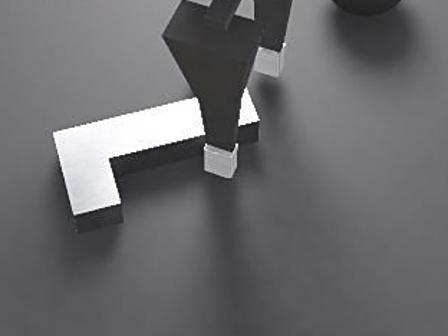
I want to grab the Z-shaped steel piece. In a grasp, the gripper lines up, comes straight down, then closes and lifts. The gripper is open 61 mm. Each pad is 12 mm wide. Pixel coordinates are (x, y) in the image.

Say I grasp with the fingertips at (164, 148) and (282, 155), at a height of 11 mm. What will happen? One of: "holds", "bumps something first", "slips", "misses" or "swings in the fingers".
bumps something first
